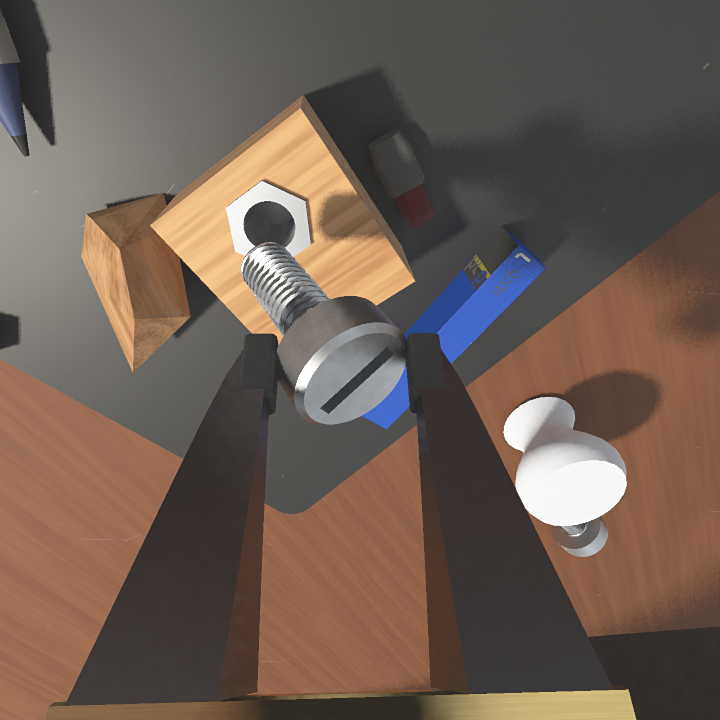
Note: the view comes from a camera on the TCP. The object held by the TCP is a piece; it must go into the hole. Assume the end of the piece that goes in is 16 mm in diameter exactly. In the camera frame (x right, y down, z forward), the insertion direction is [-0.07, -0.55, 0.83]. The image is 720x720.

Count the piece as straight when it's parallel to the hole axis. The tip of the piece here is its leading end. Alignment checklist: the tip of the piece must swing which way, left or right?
right
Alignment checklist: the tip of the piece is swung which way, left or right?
left
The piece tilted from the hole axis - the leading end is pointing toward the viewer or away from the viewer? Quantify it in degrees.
toward, 1°
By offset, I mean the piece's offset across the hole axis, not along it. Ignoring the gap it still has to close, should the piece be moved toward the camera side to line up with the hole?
Yes
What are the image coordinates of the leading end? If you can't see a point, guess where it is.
(265, 265)
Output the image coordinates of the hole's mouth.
(269, 227)
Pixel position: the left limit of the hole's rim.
(243, 219)
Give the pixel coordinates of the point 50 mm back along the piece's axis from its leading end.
(348, 370)
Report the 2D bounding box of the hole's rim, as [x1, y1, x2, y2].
[243, 201, 295, 251]
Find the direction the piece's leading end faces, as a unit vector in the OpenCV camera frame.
[-0.51, -0.61, 0.61]
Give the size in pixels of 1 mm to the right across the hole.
3.1
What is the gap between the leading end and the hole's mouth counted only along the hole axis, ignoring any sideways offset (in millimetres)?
24.2 mm
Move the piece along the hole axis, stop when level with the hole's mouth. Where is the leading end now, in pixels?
(271, 236)
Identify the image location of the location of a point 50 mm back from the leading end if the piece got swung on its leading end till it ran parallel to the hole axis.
(244, 357)
